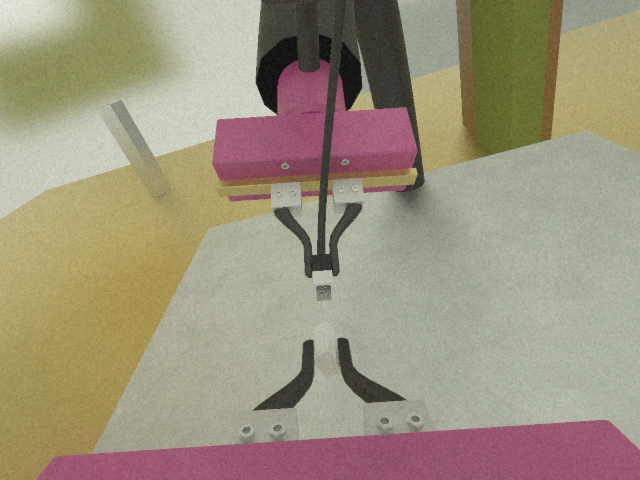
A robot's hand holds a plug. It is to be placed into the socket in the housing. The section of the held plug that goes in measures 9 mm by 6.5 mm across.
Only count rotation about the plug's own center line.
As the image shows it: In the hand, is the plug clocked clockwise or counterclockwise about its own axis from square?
counterclockwise

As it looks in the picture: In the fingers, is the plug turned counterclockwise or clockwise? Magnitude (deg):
31° counterclockwise
